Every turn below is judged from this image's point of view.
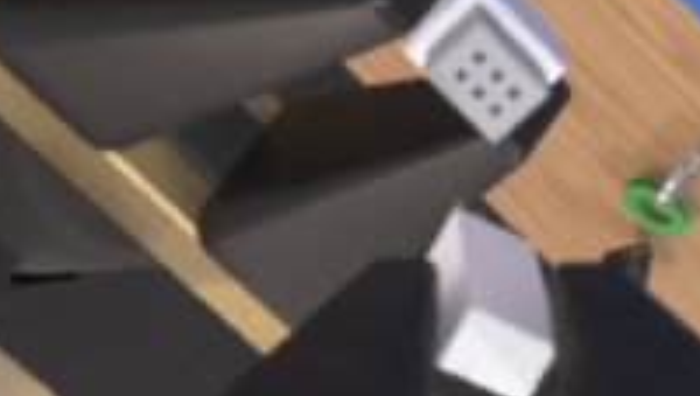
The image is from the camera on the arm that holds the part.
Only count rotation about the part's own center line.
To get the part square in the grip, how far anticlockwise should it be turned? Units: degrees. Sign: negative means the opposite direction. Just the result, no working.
27
